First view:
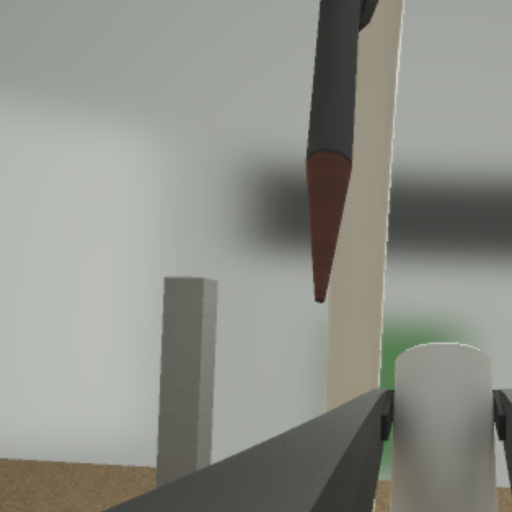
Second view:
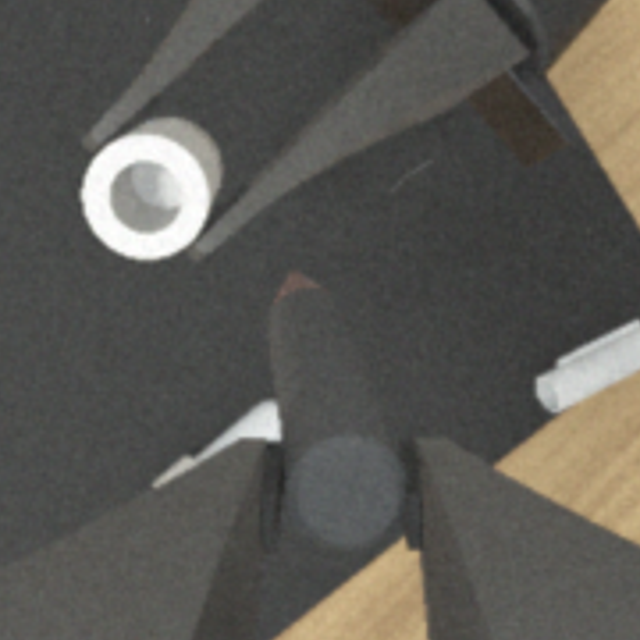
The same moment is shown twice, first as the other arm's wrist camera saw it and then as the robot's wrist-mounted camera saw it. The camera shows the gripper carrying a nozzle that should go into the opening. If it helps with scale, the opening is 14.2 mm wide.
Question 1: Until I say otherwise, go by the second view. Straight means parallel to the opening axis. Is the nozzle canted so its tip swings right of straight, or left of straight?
Left
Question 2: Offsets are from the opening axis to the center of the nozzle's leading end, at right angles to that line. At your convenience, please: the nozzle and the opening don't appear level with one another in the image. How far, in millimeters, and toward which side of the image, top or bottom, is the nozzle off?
Toward the bottom, 14 mm
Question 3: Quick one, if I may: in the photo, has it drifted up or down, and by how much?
Down, 14 mm
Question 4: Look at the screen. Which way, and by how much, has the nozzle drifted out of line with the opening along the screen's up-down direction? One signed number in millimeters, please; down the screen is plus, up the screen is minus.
+14 mm
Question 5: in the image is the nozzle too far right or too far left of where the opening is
too far right
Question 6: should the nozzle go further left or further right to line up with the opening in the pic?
further left
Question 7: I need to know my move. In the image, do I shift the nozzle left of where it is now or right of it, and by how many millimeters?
Left of it, 28 mm
